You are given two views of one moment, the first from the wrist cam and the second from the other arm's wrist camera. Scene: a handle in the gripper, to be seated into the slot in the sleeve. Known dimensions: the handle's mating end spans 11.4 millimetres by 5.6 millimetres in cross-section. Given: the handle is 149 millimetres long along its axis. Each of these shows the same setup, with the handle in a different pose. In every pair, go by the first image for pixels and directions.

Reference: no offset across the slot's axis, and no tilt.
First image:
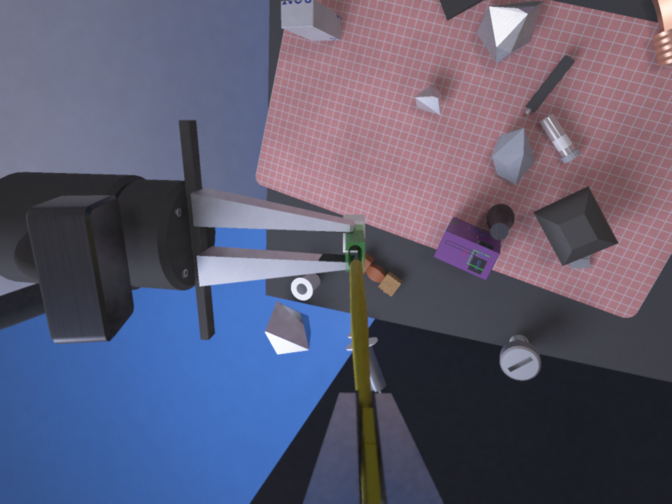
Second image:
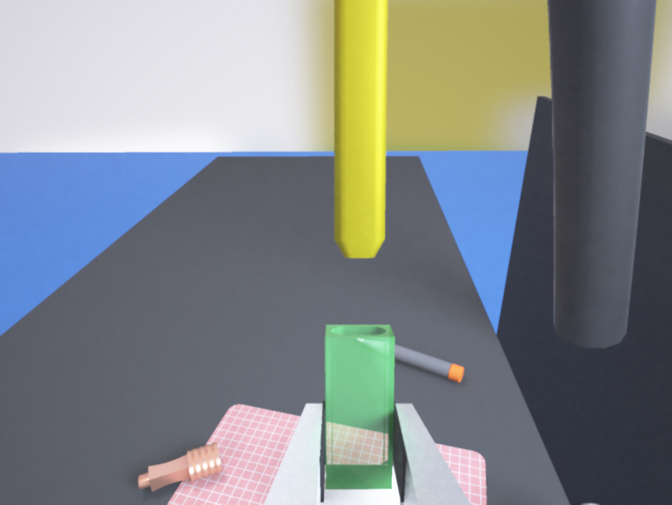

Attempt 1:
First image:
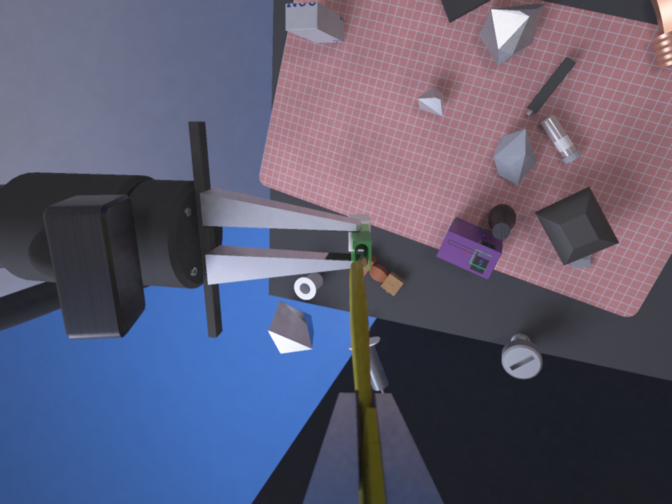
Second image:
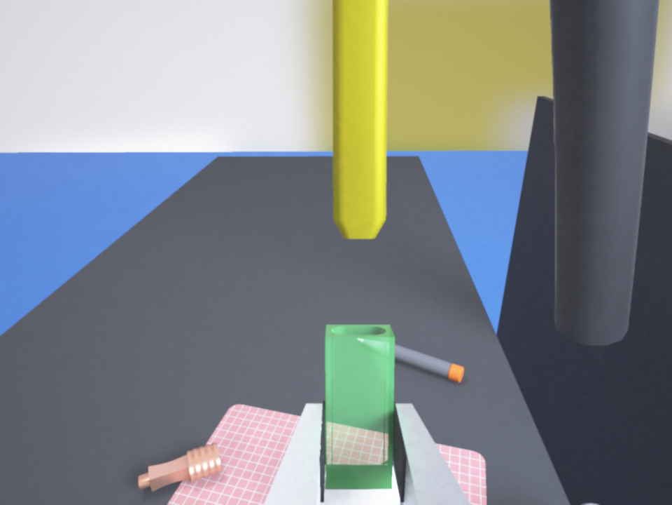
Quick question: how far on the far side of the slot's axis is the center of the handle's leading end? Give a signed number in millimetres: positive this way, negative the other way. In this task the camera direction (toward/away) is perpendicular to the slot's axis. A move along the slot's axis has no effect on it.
-0.5
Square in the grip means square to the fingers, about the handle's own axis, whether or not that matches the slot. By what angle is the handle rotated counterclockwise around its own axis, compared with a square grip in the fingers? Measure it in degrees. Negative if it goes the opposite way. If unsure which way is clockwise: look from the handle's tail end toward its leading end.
-4
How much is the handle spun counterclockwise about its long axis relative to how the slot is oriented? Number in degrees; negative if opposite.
-4
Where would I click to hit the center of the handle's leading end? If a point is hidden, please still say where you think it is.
(355, 269)
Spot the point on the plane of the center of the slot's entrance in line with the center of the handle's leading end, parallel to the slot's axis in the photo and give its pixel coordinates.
(355, 255)

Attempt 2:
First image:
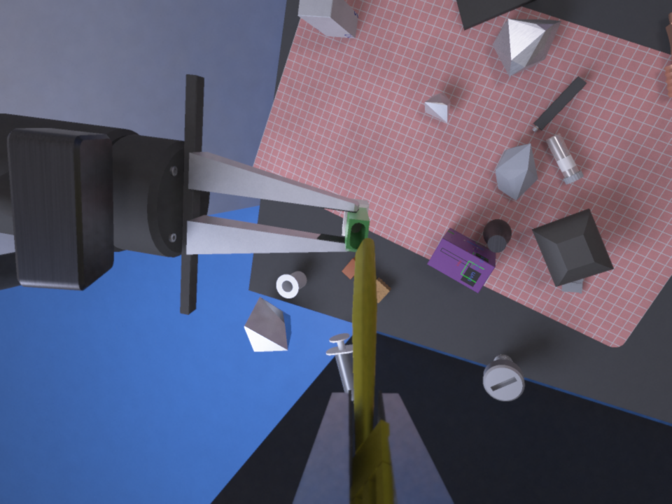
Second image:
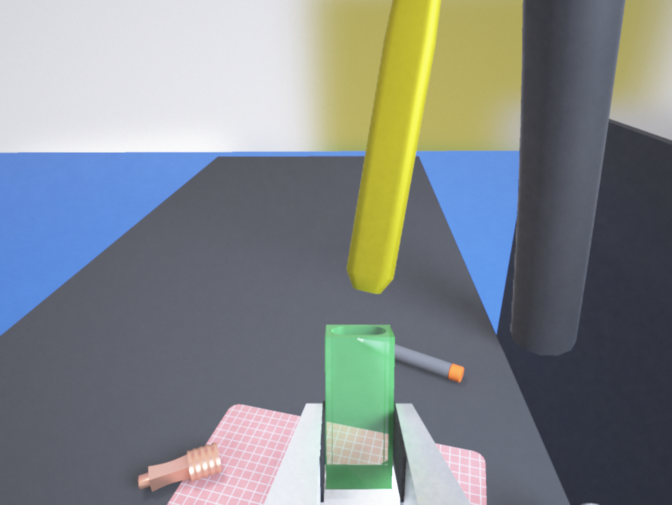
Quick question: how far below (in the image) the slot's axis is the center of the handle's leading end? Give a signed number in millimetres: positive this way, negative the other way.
2.3
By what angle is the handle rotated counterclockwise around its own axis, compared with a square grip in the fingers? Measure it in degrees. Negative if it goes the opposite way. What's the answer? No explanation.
-27
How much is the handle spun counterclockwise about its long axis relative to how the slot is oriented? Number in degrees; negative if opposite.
-20
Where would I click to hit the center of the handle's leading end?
(364, 245)
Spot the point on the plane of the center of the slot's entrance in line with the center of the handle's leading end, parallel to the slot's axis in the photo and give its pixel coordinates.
(364, 241)

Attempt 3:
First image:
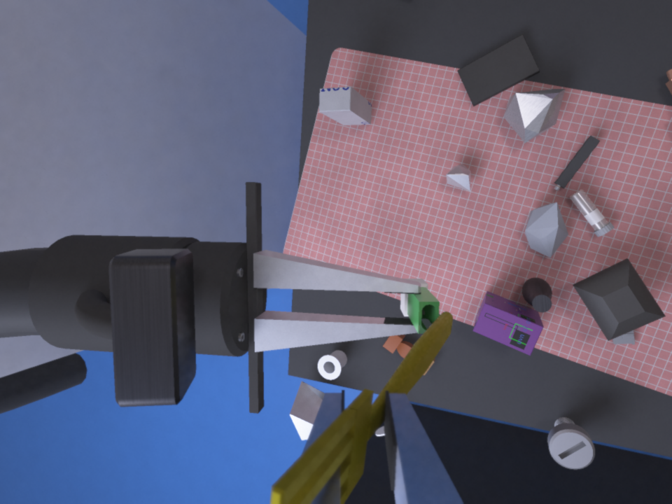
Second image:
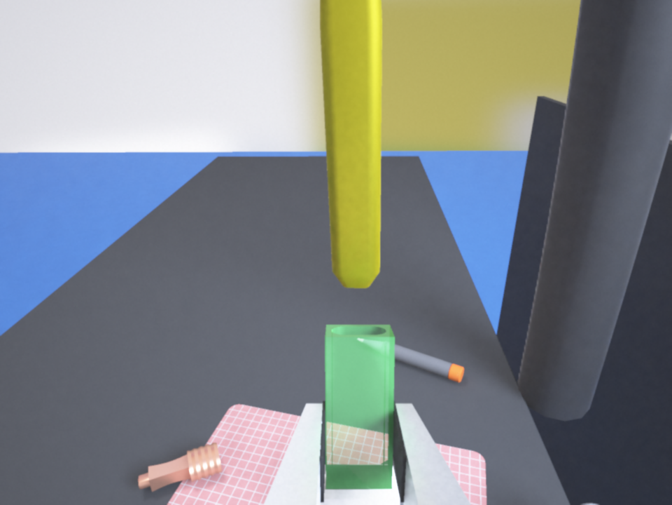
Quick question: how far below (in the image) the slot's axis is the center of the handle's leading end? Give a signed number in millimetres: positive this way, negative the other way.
-0.4
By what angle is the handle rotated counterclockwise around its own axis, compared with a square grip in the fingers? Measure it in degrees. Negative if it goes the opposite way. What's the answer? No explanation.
-7
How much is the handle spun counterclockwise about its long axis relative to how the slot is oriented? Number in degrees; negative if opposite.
-6
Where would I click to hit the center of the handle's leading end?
(447, 322)
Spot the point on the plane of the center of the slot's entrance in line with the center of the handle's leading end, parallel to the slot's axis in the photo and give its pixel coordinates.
(442, 316)

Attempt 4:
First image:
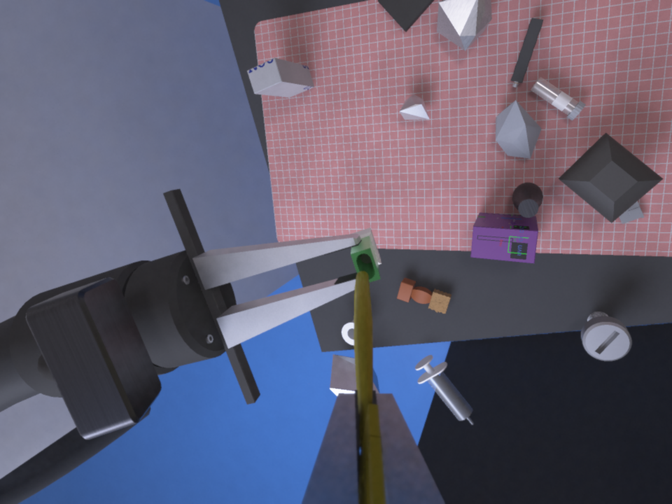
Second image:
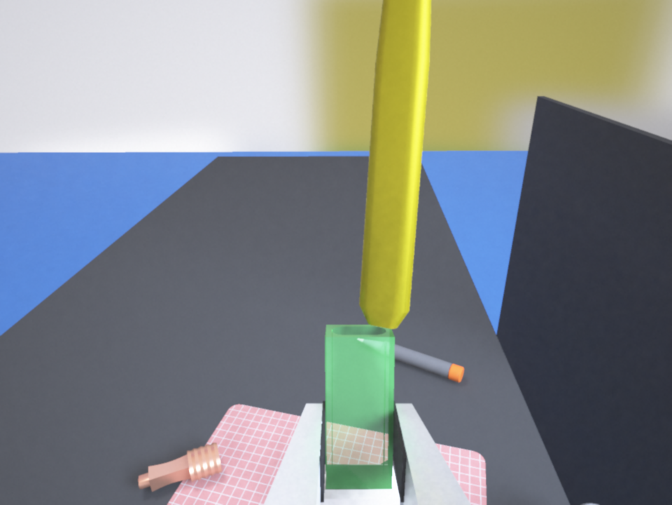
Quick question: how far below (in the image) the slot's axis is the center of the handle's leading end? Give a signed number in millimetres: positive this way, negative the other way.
5.9
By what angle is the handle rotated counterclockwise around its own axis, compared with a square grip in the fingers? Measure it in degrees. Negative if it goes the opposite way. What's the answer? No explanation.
-7
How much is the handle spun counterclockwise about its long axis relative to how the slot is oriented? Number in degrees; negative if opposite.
-26
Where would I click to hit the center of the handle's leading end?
(361, 280)
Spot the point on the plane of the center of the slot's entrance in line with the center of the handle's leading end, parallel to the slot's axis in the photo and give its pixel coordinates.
(361, 279)

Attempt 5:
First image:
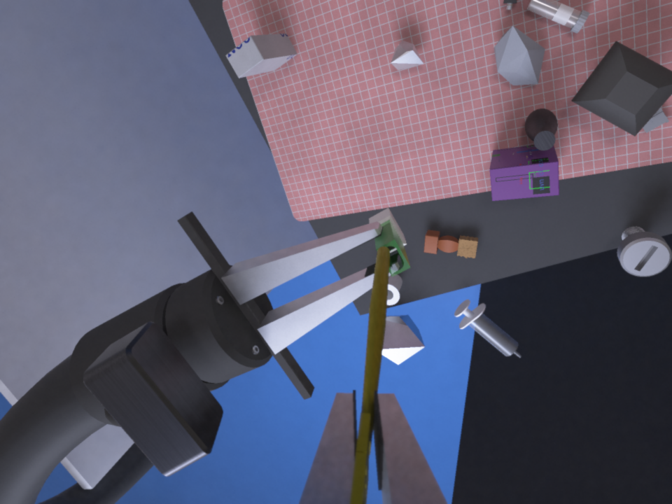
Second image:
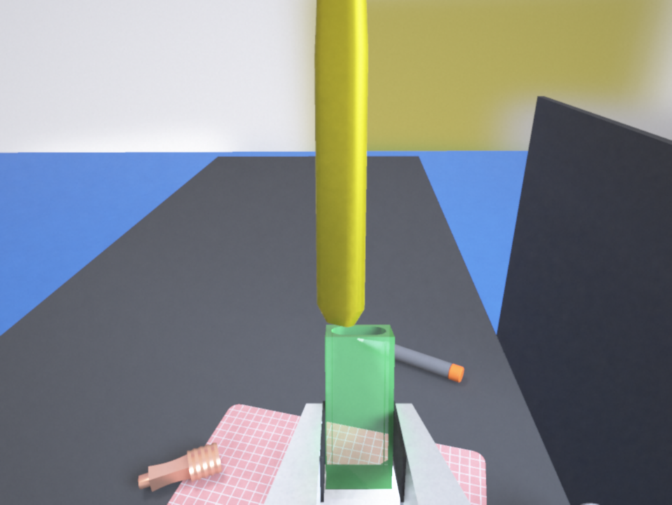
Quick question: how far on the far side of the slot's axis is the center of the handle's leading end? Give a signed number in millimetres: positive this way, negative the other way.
-3.2
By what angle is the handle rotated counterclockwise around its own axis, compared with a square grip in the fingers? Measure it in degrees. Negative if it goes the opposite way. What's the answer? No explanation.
0
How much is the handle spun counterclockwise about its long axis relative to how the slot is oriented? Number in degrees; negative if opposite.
-31
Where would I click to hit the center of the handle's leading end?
(383, 255)
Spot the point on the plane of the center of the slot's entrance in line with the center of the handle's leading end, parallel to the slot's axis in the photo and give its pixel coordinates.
(383, 253)
